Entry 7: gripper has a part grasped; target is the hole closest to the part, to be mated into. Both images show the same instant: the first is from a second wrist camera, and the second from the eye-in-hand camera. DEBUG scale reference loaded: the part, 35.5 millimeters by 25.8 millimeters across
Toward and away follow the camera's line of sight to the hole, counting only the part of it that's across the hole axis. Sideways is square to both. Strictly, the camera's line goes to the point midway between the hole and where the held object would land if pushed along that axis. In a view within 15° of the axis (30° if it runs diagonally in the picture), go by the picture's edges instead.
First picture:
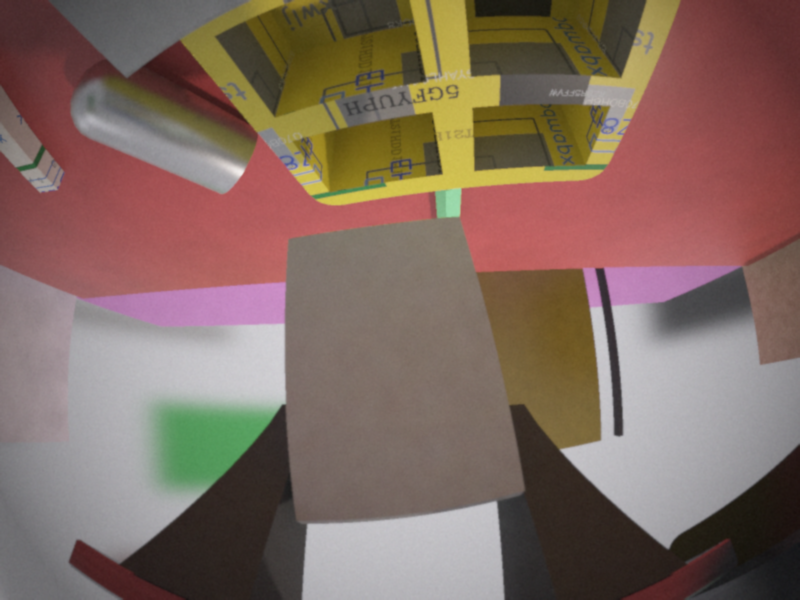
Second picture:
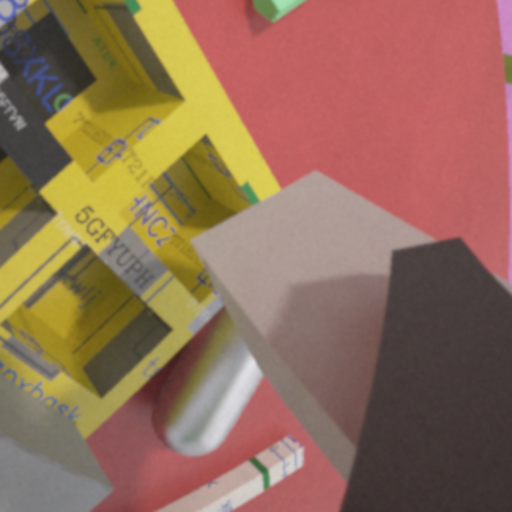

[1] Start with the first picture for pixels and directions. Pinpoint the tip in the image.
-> [378, 258]

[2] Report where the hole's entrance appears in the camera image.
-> [372, 156]

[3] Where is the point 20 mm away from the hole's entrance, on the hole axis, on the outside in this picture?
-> [372, 218]

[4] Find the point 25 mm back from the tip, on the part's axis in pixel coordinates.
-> [391, 361]

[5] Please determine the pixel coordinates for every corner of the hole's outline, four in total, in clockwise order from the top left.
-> [292, 141], [432, 111], [443, 174], [329, 192]

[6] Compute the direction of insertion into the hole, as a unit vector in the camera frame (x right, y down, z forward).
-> [-0.04, -0.96, 0.26]

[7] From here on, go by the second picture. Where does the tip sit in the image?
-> [283, 276]

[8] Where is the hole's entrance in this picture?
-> [202, 224]

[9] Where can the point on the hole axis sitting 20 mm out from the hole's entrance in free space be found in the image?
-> [252, 259]

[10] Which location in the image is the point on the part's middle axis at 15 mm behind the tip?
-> [323, 315]

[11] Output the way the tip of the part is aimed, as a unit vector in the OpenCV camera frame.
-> [-0.43, -0.24, 0.87]

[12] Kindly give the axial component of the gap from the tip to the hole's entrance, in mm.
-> 31

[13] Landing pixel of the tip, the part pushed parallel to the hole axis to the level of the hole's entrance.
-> [201, 220]

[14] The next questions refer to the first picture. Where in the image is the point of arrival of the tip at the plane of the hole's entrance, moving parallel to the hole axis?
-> [377, 156]

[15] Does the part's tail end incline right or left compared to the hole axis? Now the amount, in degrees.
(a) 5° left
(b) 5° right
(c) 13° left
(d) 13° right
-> b

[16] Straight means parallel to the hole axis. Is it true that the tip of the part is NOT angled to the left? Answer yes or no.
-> no

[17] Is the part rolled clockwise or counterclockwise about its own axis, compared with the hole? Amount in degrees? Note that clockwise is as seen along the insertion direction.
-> 11° clockwise

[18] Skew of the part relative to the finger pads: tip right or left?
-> left

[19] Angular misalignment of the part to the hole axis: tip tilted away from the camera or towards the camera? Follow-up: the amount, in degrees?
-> 12° away

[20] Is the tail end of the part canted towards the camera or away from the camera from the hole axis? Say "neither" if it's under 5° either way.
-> towards

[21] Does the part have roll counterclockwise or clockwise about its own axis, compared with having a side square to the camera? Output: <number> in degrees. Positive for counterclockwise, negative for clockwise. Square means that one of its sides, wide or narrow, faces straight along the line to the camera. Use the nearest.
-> 1

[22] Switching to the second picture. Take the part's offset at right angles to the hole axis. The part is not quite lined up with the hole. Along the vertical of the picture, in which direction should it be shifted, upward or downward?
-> Downward

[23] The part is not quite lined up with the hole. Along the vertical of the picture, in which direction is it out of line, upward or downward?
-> Upward

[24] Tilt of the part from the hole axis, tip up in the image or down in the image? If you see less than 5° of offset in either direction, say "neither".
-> up

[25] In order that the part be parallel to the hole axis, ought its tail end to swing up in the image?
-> yes
